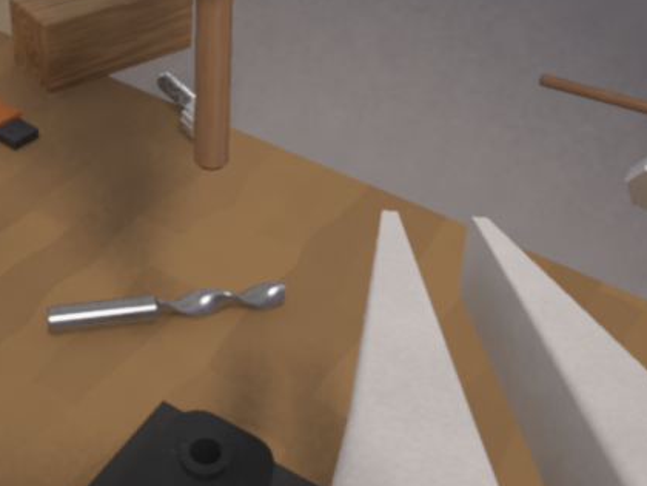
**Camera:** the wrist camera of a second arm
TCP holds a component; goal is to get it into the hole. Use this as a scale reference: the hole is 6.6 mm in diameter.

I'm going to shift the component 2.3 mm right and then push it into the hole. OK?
No. Swing the component's rear end 2 degrees right and 11 degrees towards the camera, pivoting on its leading end. Then make that move, and push it straight in.

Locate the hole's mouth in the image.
[205, 450]

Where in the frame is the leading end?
[211, 165]

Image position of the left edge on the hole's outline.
[189, 450]

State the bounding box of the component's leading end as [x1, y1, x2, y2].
[199, 160, 223, 170]

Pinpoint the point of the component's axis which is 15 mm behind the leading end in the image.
[212, 78]

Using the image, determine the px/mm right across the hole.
4.8

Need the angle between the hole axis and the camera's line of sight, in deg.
37

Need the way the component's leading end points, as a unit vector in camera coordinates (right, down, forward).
[-0.04, 0.92, 0.40]

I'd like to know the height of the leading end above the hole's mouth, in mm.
73.7

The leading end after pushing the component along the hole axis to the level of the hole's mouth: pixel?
[194, 450]

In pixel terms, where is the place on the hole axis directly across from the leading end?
[225, 165]

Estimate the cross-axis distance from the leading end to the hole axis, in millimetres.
2.3

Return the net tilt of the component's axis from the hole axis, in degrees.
11
